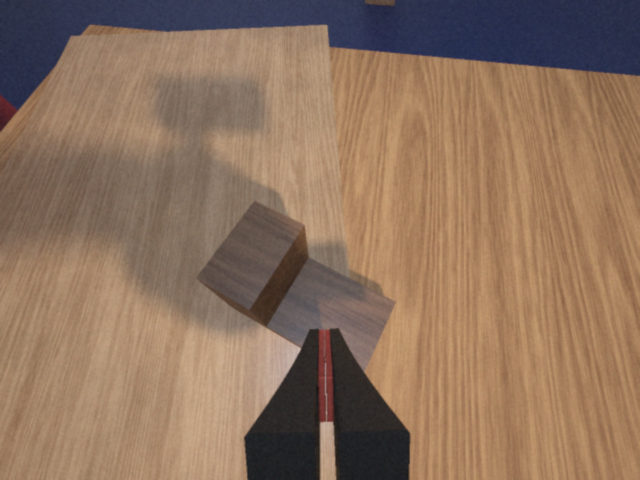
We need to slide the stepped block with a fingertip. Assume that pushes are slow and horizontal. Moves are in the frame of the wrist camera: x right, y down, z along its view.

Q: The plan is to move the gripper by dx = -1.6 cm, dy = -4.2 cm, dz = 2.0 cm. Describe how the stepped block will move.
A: It slides, and turns counterclockwise by about 15° (seen from above).

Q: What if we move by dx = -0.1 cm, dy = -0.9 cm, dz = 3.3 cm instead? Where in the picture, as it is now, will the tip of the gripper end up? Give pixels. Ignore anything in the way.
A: (321, 308)
